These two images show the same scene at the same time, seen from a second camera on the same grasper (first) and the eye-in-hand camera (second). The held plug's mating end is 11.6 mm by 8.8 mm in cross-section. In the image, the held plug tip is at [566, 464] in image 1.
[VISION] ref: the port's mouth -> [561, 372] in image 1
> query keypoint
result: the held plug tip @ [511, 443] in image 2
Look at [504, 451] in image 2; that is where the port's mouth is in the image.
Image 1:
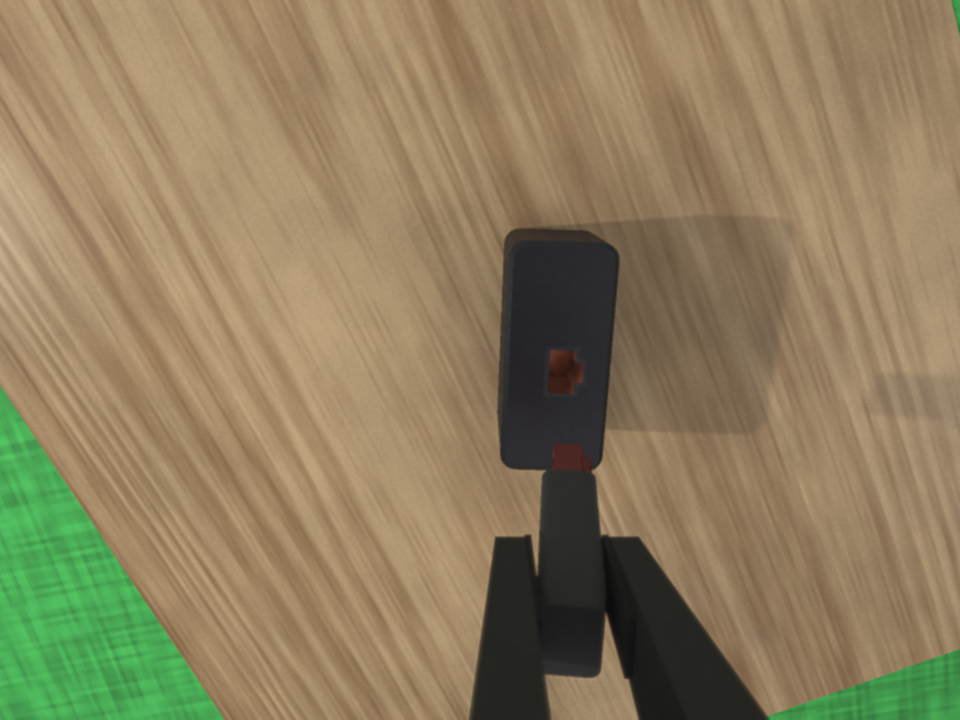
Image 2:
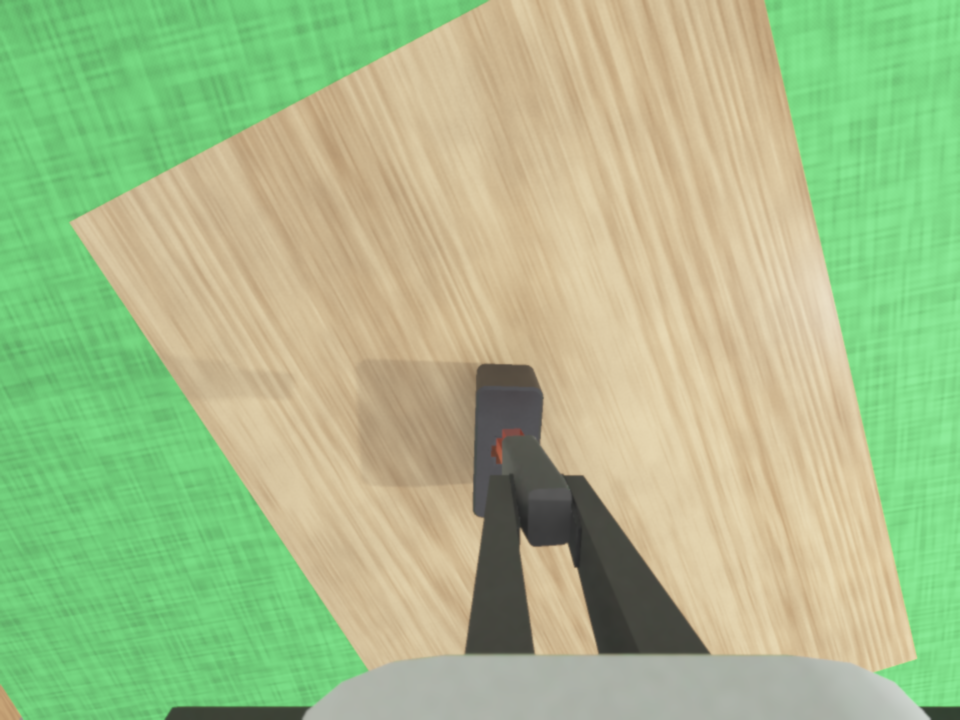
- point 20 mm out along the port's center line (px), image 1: [571, 396]
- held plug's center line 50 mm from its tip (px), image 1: [569, 617]
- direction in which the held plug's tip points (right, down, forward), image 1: [0.11, -0.39, 0.91]
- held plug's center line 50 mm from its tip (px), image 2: [544, 507]
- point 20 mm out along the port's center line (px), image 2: [507, 475]
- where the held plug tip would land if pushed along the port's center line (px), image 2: [507, 417]
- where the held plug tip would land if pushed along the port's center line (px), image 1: [556, 427]
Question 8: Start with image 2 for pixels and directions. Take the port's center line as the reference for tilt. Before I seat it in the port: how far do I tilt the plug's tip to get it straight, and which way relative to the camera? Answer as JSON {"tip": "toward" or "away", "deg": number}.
{"tip": "toward", "deg": 6}
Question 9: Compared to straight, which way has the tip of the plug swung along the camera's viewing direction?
Away from the camera
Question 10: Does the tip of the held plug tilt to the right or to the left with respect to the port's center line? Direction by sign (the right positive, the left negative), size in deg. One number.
-7
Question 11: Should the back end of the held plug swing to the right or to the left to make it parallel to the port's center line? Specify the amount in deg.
left, 7 degrees
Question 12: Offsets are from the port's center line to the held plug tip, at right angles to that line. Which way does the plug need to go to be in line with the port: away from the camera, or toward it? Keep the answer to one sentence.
It needs to go away from the camera.
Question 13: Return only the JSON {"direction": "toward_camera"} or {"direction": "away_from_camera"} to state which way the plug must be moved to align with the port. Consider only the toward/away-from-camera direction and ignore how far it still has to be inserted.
{"direction": "away_from_camera"}
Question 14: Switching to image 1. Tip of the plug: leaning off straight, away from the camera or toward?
Toward
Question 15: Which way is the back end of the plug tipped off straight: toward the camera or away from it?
The back end is tipped away from the camera.
